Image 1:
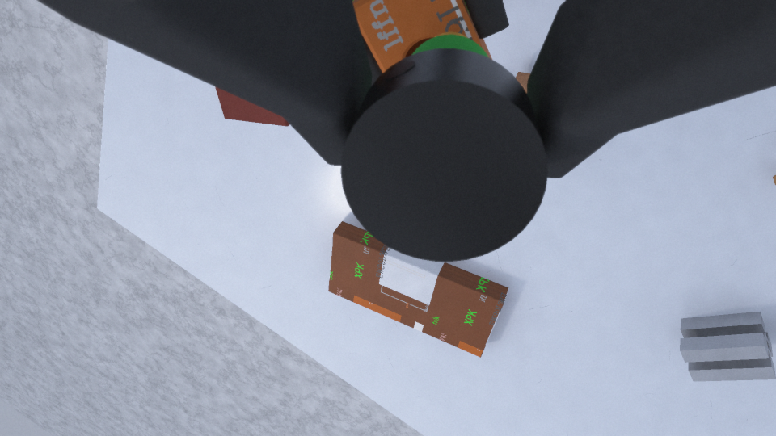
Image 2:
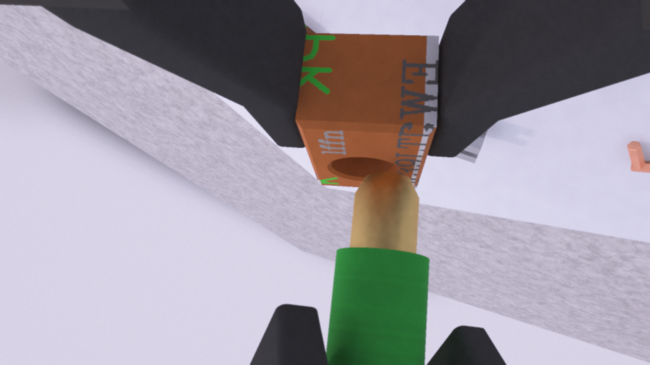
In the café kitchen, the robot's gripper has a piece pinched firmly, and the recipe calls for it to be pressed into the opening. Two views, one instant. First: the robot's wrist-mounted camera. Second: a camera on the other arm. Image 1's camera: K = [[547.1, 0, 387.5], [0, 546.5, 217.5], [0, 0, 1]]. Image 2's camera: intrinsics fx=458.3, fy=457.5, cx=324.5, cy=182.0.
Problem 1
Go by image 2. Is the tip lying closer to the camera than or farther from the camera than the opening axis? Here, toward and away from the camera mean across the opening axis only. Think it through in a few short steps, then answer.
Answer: Image 2: tip at (388, 179), opening at (363, 170)
Image 1: tip at (450, 56), opening at (432, 68)
Let g be the gap along the axis, d the offset away from image 2's camera, and s the offset to the right in image 2
s ≈ 5.8 mm
In image 2 it looks 1.7 mm out along the axis: 0.95 g + 0.33 d - 0.01 s = 1.7
In image 1 it looks -3.4 mm out along the axis: 0.29 g + 0.81 d - 0.51 s = -3.4
Solving: g = 2.3 mm, d = -1.4 mm
So: Closer
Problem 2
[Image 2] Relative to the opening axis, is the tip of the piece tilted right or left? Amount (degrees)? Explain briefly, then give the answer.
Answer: Tip at (388, 179)
30 mm back along its center line: (378, 312)
If it were straight, that would be at (380, 313)
The difference has a component of 2.2 px left
At about 4.74 px/mm, that's 2.2 / 4.74 = 0.5 mm
Its tail end leans asin(0.5 / 30) = 1° that way, so its tip points right
So: Right, 1 deg
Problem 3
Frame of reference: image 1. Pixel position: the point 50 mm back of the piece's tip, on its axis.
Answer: (444, 137)
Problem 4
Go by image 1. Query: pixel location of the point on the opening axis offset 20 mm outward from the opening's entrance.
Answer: (429, 93)
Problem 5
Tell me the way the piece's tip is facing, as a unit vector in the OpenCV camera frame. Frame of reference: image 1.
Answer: [0.11, -0.54, 0.83]
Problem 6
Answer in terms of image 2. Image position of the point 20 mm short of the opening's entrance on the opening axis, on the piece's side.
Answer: (357, 253)
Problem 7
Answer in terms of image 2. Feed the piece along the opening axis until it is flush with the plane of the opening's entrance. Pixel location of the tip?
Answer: (388, 169)
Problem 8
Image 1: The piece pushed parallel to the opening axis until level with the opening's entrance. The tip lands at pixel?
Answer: (450, 54)
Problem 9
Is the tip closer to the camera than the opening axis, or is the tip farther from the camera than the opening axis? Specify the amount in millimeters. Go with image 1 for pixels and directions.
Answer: Closer, 4.1 mm
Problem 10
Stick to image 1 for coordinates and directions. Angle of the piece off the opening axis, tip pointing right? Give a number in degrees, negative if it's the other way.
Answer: 1
